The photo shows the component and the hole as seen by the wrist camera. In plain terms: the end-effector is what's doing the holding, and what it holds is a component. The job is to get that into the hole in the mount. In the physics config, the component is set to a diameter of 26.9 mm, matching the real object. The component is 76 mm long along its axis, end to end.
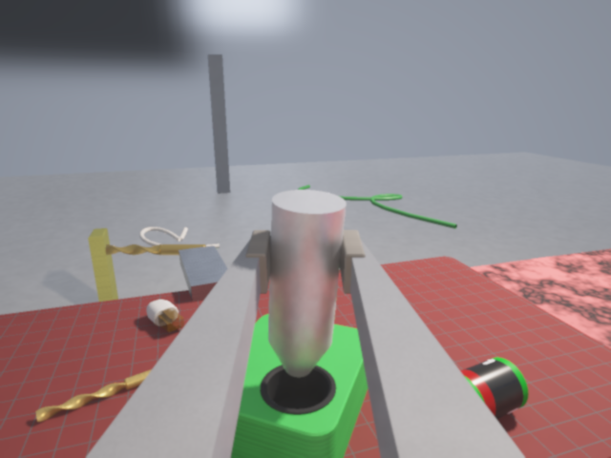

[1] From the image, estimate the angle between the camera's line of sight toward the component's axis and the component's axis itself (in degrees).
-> 49°
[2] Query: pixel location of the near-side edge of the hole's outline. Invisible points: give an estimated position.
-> (298, 407)
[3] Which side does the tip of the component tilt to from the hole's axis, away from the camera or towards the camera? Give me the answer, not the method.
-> away
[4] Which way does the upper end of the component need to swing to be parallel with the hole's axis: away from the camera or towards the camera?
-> away
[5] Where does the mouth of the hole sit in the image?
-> (298, 384)
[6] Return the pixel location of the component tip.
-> (298, 367)
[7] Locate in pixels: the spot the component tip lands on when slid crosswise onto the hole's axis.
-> (298, 369)
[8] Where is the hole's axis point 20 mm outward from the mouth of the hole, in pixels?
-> (297, 345)
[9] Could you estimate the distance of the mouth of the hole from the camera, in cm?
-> 19.2 cm
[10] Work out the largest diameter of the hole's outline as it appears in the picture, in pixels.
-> 63 px
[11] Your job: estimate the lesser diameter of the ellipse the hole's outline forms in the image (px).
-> 42 px
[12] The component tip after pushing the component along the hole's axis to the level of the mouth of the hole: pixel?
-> (298, 382)
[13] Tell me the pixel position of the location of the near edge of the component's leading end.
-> (298, 377)
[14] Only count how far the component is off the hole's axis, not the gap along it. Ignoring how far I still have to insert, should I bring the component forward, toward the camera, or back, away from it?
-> I should bring it forward.
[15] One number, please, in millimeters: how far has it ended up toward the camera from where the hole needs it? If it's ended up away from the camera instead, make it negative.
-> -1.2 mm
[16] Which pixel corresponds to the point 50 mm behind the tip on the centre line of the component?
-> (304, 264)
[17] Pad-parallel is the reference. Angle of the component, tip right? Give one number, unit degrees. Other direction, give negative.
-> -3
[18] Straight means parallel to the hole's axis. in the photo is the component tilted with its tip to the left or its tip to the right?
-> left
